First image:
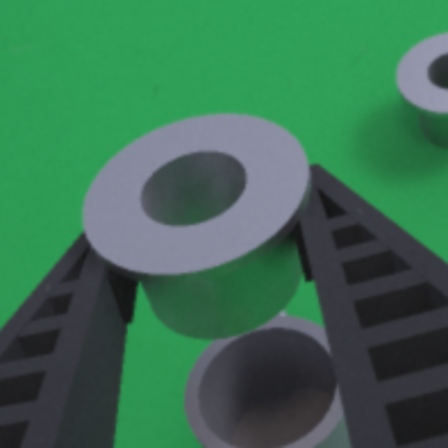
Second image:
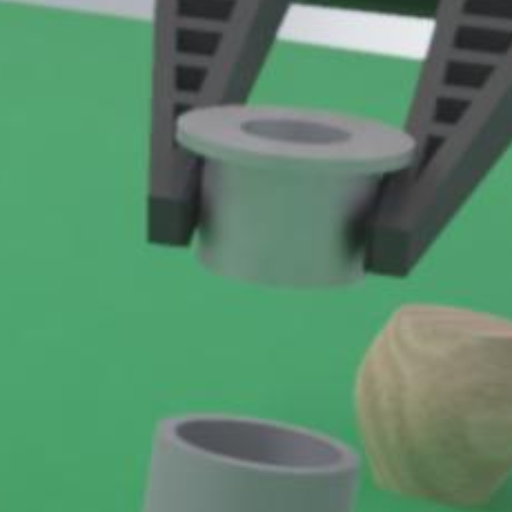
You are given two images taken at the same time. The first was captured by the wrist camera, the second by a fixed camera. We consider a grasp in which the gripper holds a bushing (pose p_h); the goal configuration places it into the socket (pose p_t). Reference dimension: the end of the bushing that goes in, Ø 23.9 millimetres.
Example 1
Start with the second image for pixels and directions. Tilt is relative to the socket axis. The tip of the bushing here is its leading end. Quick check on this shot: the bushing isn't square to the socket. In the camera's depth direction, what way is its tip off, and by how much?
Away from the camera, 5.4°

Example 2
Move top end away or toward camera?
away
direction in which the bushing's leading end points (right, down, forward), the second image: [-0.08, 0.94, 0.32]
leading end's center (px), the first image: [224, 277]
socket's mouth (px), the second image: [258, 442]
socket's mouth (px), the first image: [266, 387]
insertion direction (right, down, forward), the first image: [0.31, 0.71, 0.64]

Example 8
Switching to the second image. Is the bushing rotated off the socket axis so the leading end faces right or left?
right
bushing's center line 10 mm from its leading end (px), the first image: [208, 231]
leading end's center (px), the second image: [281, 265]
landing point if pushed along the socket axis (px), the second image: [251, 449]
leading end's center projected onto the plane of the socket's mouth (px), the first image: [264, 364]
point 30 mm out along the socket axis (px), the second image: [293, 236]

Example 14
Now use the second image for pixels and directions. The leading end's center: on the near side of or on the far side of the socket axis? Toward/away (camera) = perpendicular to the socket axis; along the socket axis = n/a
near side

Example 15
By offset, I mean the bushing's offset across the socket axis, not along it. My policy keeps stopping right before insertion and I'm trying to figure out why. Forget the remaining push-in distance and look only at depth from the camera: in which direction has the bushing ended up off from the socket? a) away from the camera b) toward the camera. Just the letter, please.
b

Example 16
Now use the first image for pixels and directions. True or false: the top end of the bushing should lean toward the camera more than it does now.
True

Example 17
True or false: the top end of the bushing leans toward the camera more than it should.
False
